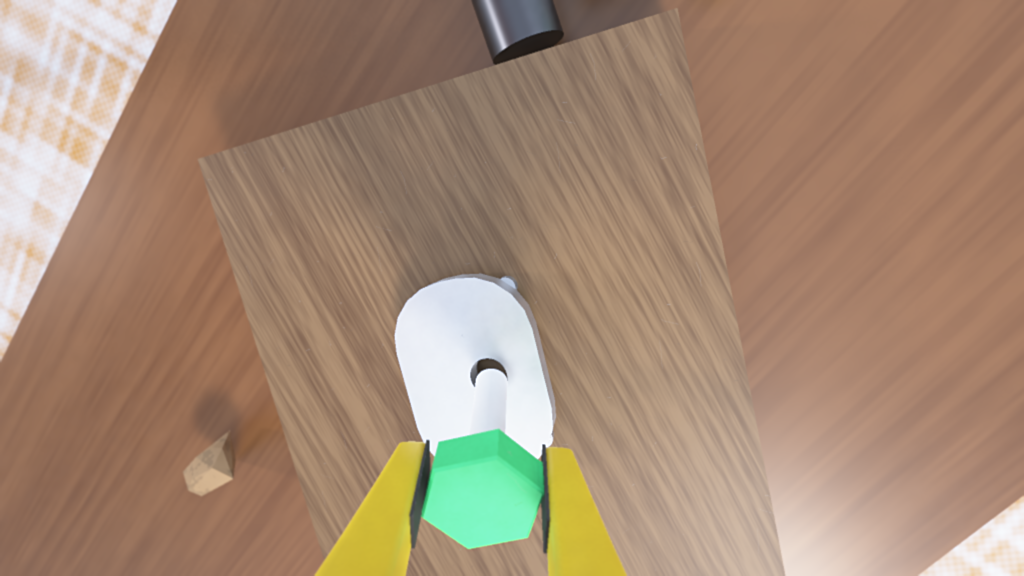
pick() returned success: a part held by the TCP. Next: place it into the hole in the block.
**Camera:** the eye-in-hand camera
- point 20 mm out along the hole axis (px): [465, 408]
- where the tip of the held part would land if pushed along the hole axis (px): [495, 376]
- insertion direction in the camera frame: [0.21, -0.19, 0.96]

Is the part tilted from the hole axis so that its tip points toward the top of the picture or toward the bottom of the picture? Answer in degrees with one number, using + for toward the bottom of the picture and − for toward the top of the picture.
-14

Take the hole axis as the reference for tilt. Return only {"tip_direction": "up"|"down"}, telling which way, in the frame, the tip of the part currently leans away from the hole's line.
{"tip_direction": "up"}

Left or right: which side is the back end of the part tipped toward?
Right

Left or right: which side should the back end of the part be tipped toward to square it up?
Left
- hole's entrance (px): [488, 376]
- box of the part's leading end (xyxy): [476, 369, 507, 394]
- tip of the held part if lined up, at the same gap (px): [484, 381]
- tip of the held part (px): [491, 382]
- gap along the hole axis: 3.7 mm
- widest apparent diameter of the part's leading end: 31 px
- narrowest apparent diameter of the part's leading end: 26 px
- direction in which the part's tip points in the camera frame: [0.01, -0.42, 0.91]
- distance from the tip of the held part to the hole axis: 1.7 mm
